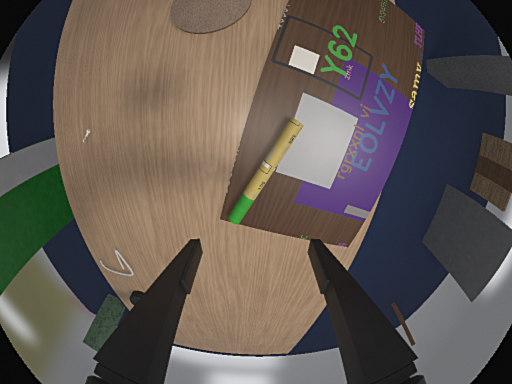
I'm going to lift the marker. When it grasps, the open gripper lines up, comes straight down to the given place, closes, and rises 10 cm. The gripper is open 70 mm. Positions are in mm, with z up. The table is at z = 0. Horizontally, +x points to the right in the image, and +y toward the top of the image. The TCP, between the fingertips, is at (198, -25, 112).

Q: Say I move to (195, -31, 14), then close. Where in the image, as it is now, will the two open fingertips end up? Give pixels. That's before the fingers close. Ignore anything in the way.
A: (221, 191) and (283, 191)

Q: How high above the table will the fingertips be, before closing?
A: 14 mm

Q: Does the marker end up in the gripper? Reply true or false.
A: false

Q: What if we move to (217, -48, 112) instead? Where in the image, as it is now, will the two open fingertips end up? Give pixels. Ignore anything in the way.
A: (232, 270) and (326, 266)

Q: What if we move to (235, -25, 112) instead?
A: (258, 247) and (356, 241)
